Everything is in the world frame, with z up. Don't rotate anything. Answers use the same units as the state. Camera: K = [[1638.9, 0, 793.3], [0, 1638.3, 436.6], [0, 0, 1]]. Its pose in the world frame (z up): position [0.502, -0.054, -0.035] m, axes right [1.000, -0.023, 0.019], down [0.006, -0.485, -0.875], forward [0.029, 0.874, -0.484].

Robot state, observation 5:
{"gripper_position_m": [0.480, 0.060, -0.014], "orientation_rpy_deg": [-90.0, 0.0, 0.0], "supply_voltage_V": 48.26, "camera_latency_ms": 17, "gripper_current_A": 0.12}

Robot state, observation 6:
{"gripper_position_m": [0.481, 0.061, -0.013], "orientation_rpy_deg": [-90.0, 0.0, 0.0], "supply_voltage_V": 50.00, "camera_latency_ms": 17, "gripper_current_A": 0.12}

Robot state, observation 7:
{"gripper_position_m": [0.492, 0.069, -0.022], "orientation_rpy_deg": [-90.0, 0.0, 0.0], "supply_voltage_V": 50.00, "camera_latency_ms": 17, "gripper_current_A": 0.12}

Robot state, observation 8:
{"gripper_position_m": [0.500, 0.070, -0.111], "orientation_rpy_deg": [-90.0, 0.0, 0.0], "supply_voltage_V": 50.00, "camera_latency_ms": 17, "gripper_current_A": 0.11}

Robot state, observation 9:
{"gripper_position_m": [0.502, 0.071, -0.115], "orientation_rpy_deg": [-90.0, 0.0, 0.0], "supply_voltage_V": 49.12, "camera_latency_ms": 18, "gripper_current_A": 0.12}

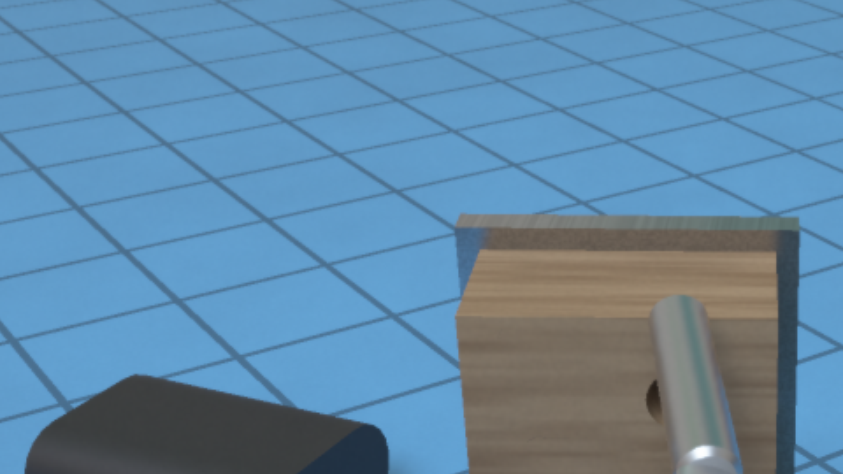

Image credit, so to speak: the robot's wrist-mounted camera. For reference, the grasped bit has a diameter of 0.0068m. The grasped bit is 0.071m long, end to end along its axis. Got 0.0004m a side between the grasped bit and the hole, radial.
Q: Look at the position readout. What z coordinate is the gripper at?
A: -0.115 m
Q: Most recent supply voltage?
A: 49.12 V
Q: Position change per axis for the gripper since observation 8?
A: [0.002, 0.001, -0.004]
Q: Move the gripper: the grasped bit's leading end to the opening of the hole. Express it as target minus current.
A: [0.000, 0.001, -0.011]
